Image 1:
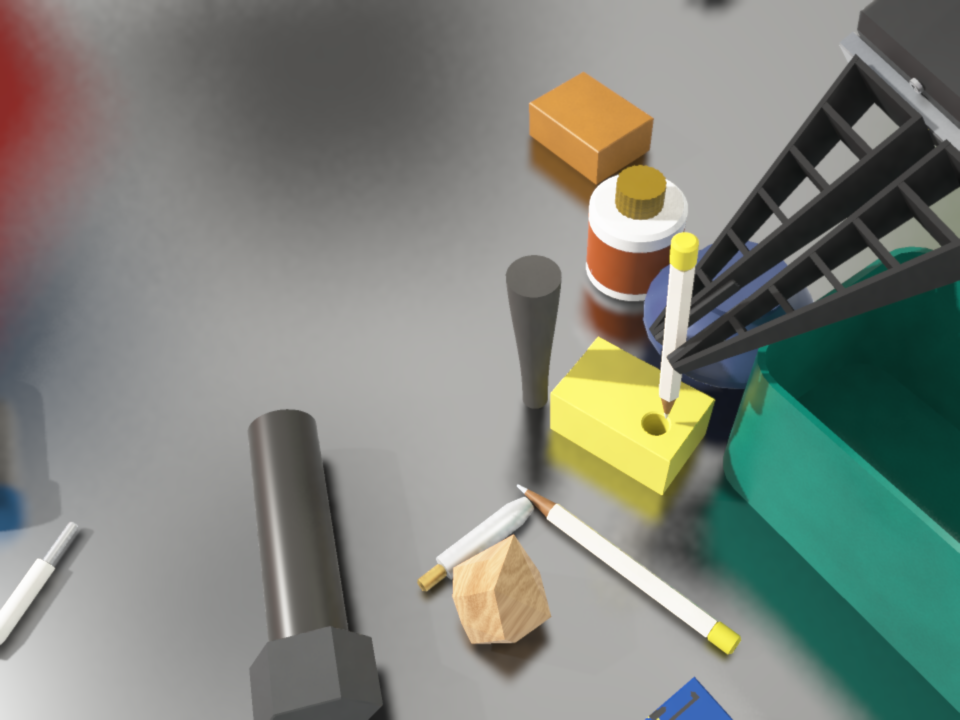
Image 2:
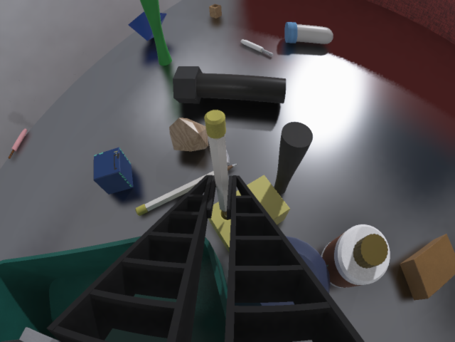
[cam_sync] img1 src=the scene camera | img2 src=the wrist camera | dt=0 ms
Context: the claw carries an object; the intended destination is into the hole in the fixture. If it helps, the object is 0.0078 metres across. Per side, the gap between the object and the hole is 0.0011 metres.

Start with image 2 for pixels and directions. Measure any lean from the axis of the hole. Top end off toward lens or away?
away
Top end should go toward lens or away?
toward
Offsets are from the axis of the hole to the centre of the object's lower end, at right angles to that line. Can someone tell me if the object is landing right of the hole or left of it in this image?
It's landing left of it.
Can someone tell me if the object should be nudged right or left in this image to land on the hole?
It should be nudged right.
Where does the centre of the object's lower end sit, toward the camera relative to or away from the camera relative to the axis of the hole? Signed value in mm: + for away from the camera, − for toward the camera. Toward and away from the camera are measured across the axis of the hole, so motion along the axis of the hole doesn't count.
-3
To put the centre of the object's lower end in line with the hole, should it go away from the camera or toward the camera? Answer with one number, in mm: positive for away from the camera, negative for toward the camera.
3
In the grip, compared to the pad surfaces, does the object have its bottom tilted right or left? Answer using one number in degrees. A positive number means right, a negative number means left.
1.3
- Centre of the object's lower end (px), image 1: (666, 418)
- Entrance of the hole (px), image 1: (656, 423)
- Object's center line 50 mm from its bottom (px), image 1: (674, 340)
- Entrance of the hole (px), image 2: (227, 213)
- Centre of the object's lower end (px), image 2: (226, 216)
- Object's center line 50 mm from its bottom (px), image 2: (222, 181)
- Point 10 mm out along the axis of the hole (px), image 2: (226, 208)
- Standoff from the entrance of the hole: 3 mm
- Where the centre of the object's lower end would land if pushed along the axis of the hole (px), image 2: (226, 217)
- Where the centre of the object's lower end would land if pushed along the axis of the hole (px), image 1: (665, 422)
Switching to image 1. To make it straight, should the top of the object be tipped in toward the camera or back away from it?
It should be tipped 1.8 degrees back away from the camera.
